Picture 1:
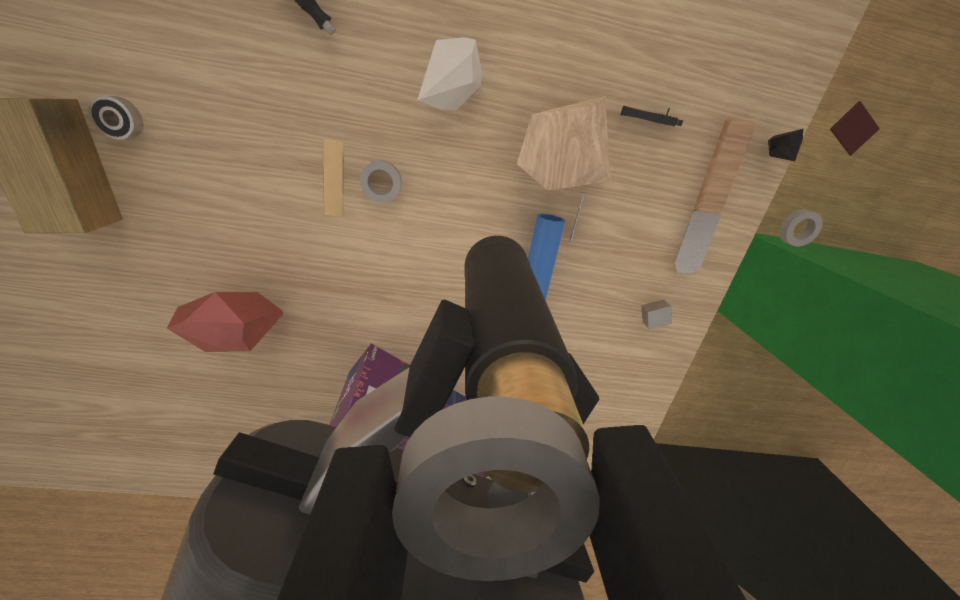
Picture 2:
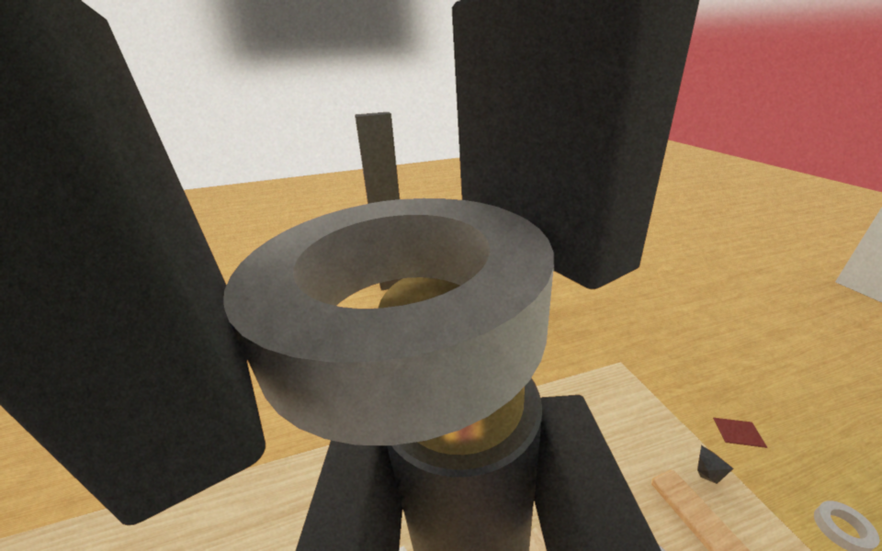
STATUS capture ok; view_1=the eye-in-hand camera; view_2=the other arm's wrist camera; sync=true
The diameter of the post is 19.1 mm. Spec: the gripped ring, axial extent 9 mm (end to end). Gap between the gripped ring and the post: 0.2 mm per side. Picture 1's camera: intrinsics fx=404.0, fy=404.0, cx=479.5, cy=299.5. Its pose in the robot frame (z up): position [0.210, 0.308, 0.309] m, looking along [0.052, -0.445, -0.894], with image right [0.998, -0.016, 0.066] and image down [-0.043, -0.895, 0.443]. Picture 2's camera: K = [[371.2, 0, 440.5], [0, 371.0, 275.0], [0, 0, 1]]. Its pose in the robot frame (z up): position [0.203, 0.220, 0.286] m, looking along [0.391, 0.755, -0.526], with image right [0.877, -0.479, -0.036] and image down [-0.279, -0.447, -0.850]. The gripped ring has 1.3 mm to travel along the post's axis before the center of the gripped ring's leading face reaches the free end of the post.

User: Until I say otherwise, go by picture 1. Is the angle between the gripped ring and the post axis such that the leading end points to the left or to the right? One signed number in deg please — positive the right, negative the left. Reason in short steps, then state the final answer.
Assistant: Leading end at [492, 469]
10 mm back along its center line: [497, 522]
If it were straight, that would be at [496, 522]
The difference has a component of 0.3 px to the right
At about 6.66 px/mm, that's 0.3 / 6.66 = 0.0 mm
Its tail end leans asin(0.0 / 10) = 0° that way
Final answer: 0

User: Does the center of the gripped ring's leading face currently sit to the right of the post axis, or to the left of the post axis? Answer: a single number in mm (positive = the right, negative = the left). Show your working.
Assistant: Leading end at [492, 469], post at [534, 453]
Gap along the axis ≈ 1.3 mm
Pushed straight on, it lands at [492, 463]
Its miss has a component of 43.4 px to the left
Scale that way ≈ 5.73 px/mm
Offset = 43.4 / 5.73 = 7.6 mm
Final answer: -7.6

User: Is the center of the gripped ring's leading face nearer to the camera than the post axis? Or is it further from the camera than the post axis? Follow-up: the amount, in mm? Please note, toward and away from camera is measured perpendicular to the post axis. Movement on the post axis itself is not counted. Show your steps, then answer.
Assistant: Picture 1: leading end at [492, 469], post at [534, 453]
Picture 2: leading end at [404, 322], post at [452, 301]
Let g be the gap along the axis, d the offset away from picture 1's camera, and s the offset to the right in picture 1
s ≈ -7.6 mm
In picture 1 it looks 1.3 mm out along the axis: 0.72 g + 0.69 d + 0.05 s = 1.3
In picture 2 it looks -1.9 mm out along the axis: 0.82 g - 0.48 d + 0.33 s = -1.9
Solving: g = 1.3 mm, d = 1.0 mm
Final answer: Further, 1.0 mm
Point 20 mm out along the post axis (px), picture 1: [559, 571]
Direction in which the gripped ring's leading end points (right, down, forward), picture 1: [-0.04, -0.42, 0.91]
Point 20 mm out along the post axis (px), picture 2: [439, 138]
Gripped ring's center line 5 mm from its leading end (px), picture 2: [398, 285]
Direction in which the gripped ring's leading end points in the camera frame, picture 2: [0.07, 0.85, 0.51]
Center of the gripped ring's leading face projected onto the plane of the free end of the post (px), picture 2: [405, 330]
